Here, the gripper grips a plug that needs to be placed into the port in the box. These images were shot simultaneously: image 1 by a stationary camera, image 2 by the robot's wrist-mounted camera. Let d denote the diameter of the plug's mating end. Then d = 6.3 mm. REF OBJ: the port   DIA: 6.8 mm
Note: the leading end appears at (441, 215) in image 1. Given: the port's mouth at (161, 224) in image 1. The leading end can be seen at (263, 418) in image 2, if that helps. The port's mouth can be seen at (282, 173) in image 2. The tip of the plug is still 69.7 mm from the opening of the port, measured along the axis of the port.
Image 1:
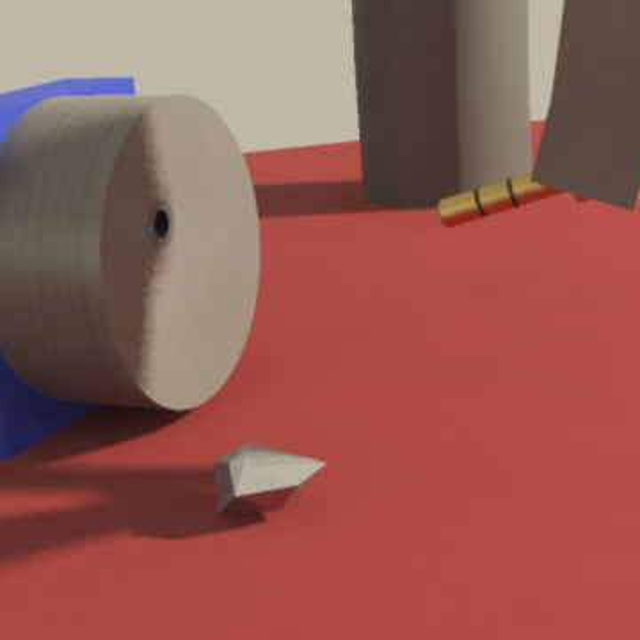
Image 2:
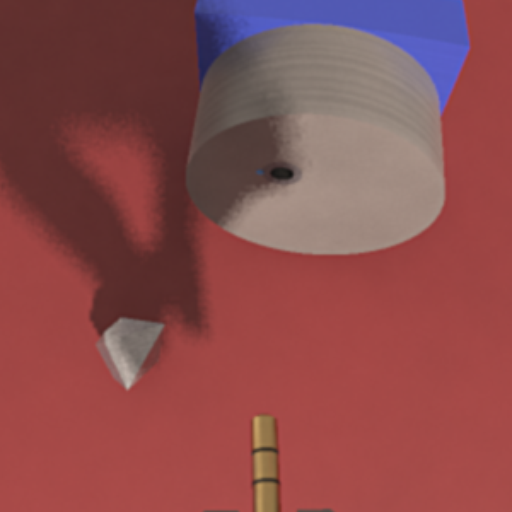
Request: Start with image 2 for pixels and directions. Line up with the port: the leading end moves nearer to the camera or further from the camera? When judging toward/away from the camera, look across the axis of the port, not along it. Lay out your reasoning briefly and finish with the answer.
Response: Image 2: leading end at (263, 418), port at (282, 173)
Image 1: leading end at (441, 215), port at (161, 224)
Let g be the gap along the axis, d the offset away from image 2's camera, and s the offset to the right in image 2
s ≈ 1.6 mm
In image 2 it looks 56.4 mm out along the axis: 0.83 g + 0.56 d = 56.4
In image 1 it looks -3.0 mm across the axis (down is positive): 0.97 d - 0.25 s = -3.0
Solving: g = 69.8 mm, d = -2.7 mm
So: further
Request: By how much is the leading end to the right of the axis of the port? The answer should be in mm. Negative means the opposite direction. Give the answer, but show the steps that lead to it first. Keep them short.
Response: Leading end at (263, 418), port at (282, 173)
Gap along the axis ≈ 69.7 mm
Pushed straight in, it lands at (288, 168)
Its miss has a component of 5.8 px to the right
Scale that way ≈ 3.61 px/mm
Offset = 5.8 / 3.61 = 1.6 mm
So: 1.6
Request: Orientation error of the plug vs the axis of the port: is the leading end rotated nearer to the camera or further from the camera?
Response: further
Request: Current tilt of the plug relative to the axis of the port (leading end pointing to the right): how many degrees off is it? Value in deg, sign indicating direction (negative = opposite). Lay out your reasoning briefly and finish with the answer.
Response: Leading end at (263, 418)
20 mm back along its center line: (266, 497)
If it were straight, that would be at (254, 502)
The difference has a component of 11.1 px to the right
At about 4.43 px/mm, that's 11.1 / 4.43 = 2.5 mm
Its back end leans asin(2.5 / 20) = 7° that way, so its leading end points to the left
So: -7
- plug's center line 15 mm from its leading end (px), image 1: (505, 195)
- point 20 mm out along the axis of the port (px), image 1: (237, 225)
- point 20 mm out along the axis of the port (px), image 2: (276, 235)
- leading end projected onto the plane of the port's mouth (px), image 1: (163, 211)
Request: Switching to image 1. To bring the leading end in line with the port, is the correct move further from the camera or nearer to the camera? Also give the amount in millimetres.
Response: nearer, 0.9 mm
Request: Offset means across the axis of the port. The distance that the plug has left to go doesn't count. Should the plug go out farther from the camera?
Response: No
